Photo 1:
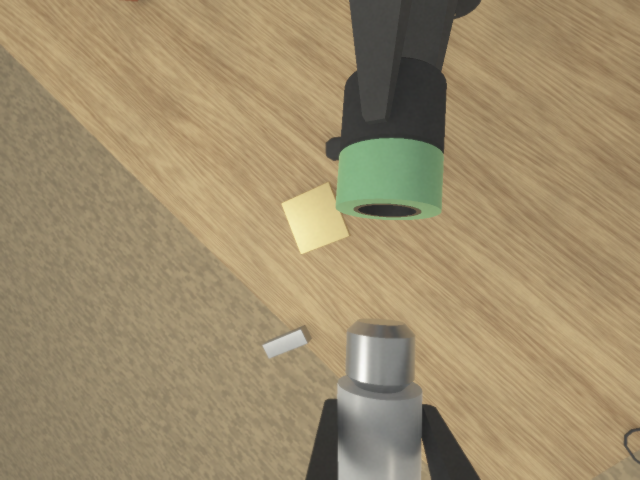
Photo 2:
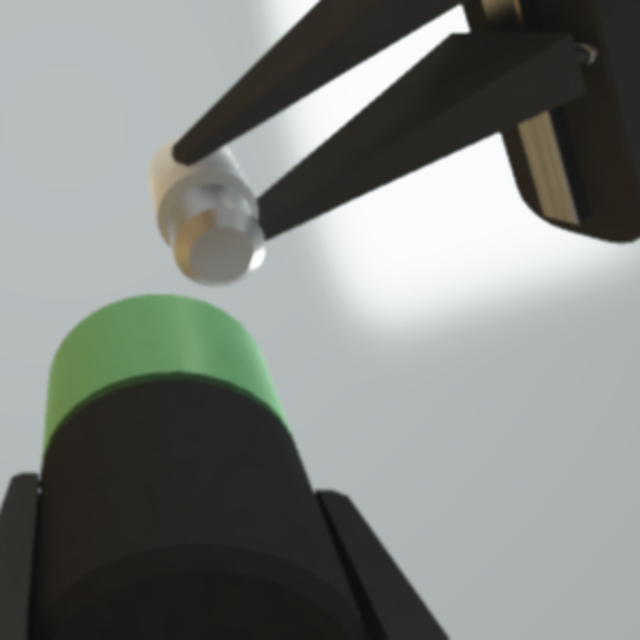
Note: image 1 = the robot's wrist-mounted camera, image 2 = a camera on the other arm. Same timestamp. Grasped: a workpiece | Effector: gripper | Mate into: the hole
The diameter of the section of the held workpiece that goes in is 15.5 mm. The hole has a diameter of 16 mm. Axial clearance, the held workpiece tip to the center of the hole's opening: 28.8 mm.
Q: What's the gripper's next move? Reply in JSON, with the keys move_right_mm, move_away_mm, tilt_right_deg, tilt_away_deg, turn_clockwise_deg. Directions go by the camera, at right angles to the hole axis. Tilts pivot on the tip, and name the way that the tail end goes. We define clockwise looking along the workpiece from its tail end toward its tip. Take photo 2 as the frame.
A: {"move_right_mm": -13.8, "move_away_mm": 0.6, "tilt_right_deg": 0, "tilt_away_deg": 2, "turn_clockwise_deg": 0}
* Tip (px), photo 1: (380, 321)
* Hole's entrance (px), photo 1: (386, 210)
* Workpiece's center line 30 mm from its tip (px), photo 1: (376, 460)
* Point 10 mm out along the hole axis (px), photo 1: (384, 246)
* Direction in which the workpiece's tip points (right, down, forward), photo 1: [0.05, -0.99, 0.11]
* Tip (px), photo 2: (221, 255)
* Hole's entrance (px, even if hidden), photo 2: (157, 389)
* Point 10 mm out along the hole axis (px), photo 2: (150, 343)
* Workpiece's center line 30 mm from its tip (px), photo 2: (194, 180)
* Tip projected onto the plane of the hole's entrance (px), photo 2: (261, 364)
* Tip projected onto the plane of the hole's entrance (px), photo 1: (388, 199)
